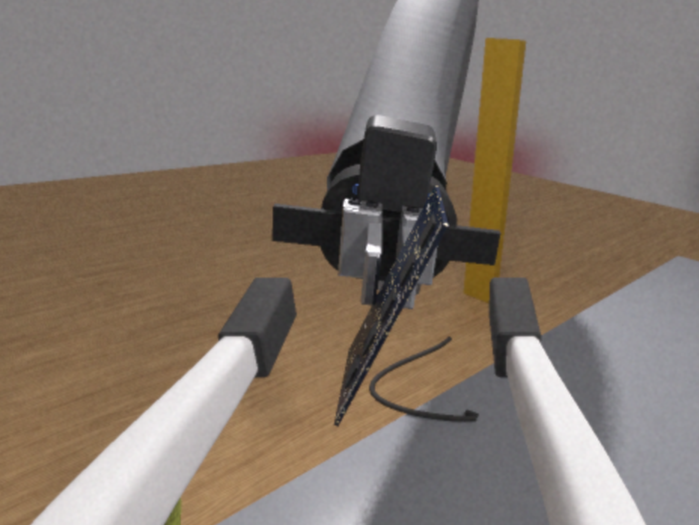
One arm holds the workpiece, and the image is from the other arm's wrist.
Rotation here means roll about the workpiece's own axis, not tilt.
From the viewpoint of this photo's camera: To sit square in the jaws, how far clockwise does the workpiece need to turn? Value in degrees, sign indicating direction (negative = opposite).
-19.8
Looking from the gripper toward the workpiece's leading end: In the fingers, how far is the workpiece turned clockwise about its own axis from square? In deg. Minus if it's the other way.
-19.8
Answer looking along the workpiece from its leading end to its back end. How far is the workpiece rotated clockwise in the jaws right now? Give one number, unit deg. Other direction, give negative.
19.8
